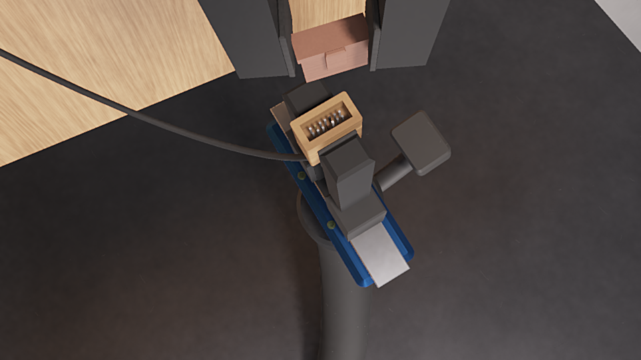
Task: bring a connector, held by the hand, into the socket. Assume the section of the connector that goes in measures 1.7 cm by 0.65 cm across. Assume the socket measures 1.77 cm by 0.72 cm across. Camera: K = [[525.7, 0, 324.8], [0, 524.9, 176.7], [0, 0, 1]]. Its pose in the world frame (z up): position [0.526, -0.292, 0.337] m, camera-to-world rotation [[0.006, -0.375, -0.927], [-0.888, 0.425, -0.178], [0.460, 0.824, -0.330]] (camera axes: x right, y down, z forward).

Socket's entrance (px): [326, 121]
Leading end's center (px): [333, 62]
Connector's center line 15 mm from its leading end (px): [330, 39]
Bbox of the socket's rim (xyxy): [299, 100, 352, 142]
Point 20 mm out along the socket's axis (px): [322, 101]
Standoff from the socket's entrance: 43.7 mm
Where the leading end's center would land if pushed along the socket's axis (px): [338, 114]
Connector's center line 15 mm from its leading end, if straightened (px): [331, 36]
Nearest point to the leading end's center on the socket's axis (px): [317, 70]
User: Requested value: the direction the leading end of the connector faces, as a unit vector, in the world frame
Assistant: [-0.97, -0.16, -0.16]
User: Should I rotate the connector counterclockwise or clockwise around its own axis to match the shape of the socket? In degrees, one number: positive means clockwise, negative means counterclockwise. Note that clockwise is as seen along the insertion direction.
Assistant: -14
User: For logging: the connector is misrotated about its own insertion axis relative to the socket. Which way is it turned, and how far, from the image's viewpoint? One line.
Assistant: clockwise 14 degrees
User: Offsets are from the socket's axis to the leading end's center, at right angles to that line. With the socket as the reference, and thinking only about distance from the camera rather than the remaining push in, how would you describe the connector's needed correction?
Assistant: Closer to the camera
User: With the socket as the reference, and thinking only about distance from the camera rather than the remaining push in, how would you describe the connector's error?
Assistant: Further from the camera than the target
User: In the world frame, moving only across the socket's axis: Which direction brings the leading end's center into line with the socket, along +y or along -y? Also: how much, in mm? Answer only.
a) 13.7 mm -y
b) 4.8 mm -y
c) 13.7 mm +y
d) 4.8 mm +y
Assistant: d
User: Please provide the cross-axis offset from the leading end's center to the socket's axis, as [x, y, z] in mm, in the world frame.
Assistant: [-0.6, 4.8, -0.1]
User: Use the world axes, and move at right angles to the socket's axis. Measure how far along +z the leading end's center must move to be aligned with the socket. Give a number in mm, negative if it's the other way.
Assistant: -0.1
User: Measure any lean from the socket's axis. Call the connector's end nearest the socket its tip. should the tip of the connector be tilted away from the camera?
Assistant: no
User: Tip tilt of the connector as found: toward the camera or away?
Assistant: As found, the tip is tilted 2° away from the camera.
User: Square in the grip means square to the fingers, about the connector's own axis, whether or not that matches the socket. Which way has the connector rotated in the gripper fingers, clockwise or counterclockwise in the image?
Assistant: Counterclockwise
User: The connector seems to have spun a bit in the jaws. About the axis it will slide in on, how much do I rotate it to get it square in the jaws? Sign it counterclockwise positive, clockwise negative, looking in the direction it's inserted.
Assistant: -13°
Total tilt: 2°
